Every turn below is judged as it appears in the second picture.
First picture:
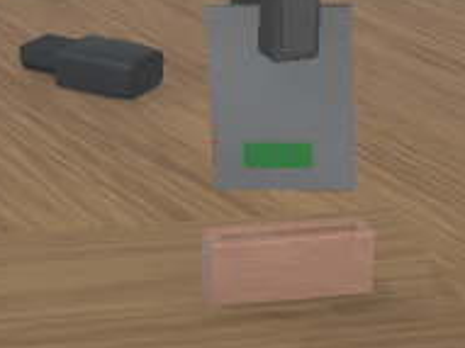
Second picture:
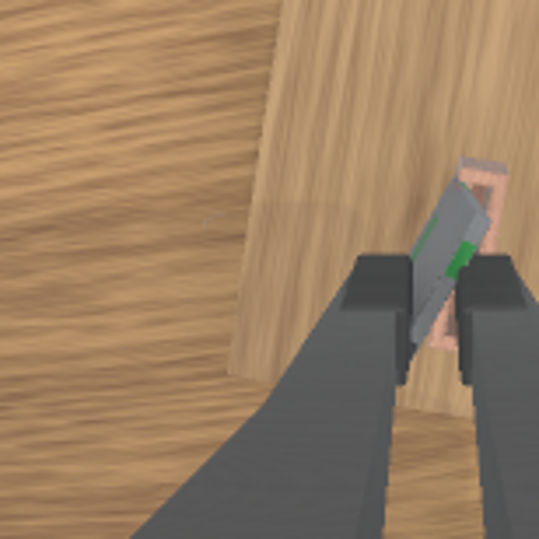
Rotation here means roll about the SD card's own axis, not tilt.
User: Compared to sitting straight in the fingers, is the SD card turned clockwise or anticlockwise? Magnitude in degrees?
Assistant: clockwise, 29°
